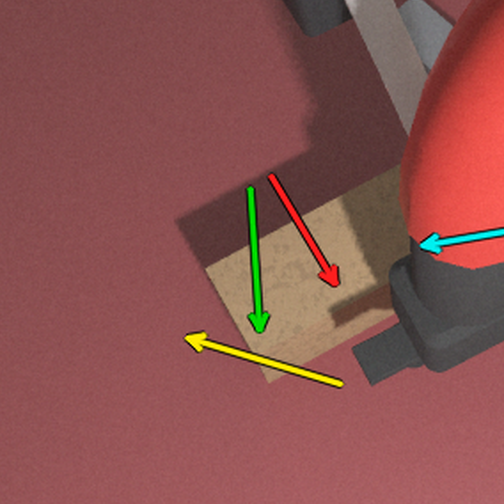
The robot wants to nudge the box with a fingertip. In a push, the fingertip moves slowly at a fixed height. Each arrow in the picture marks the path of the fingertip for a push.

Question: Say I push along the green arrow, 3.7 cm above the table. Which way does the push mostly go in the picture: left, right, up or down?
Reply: down

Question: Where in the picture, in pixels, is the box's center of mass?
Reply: (333, 275)

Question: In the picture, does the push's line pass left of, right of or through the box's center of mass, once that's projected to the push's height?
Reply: Left of it

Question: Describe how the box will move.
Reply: It slides, and turns counterclockwise by about 35° (seen from above).
